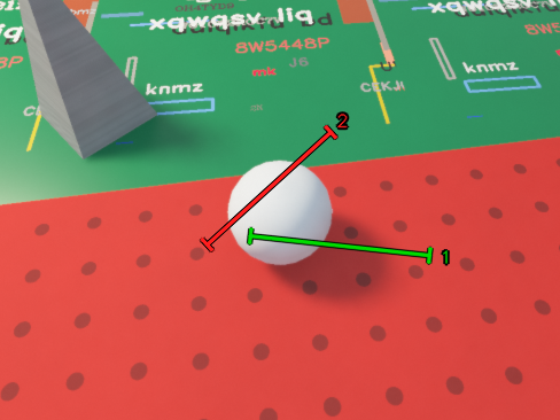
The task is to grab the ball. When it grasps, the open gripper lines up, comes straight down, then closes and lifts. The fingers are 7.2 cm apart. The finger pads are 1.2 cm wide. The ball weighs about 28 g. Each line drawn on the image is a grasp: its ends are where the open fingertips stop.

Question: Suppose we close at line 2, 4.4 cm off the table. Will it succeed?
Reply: No
